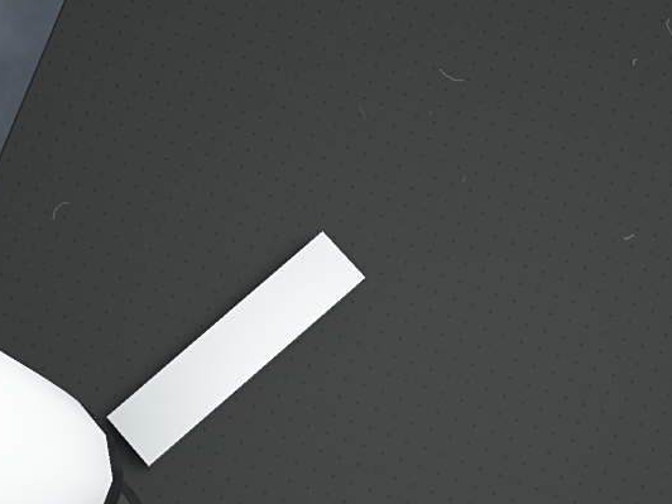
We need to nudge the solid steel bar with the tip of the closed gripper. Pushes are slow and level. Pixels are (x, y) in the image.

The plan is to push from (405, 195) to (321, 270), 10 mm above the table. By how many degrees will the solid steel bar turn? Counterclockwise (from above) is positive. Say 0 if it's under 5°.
0
